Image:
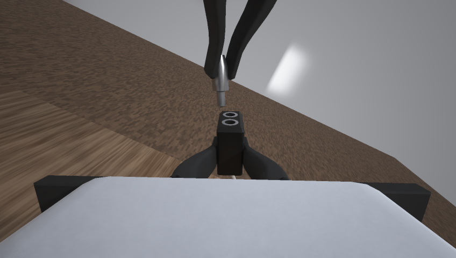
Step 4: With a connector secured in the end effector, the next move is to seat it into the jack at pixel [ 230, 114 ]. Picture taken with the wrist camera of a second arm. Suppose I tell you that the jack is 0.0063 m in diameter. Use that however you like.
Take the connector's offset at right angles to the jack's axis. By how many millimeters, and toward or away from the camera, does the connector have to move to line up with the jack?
9.5 mm toward the camera.

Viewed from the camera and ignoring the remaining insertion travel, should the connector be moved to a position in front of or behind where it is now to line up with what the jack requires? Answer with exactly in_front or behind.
in_front

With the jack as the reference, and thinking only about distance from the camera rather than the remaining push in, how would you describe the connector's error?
Further from the camera than the target

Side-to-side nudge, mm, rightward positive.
6.0 mm

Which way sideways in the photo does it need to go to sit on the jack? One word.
right

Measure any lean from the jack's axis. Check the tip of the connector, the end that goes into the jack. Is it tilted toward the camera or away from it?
Toward the camera

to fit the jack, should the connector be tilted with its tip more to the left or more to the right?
left

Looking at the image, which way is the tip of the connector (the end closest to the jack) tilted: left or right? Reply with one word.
right

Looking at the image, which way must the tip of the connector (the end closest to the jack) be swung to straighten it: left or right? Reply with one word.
left
